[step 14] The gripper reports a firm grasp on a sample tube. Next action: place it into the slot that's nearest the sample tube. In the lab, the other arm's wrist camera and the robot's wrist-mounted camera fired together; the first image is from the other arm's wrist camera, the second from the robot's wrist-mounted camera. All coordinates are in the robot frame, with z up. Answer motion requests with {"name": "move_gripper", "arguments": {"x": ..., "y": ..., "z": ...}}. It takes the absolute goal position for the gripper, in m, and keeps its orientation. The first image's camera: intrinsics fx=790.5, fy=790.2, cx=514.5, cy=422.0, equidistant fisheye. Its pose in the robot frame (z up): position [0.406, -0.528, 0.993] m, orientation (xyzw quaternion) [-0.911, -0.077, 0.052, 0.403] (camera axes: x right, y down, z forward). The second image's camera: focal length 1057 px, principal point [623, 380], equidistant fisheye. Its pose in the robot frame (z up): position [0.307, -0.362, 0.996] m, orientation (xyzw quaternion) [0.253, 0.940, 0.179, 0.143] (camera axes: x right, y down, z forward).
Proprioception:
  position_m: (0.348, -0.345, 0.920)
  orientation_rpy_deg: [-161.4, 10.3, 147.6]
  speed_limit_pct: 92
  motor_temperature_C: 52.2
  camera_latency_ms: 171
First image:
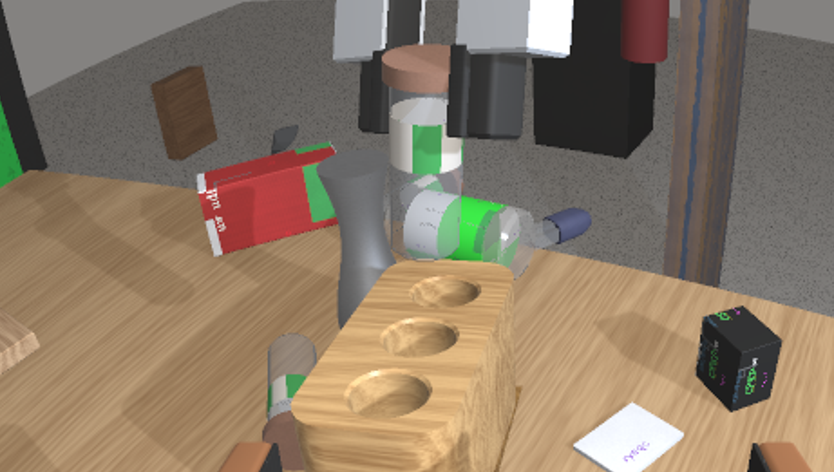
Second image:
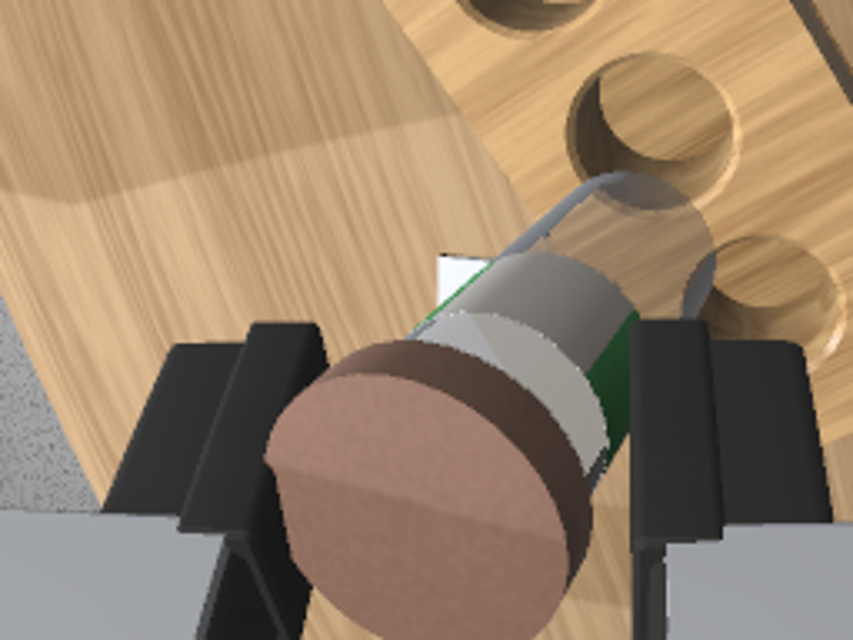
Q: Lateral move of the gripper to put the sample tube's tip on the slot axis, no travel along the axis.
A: {"name": "move_gripper", "arguments": {"x": 0.346, "y": -0.350, "z": 0.920}}
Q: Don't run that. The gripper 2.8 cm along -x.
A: {"name": "move_gripper", "arguments": {"x": 0.320, "y": -0.345, "z": 0.920}}
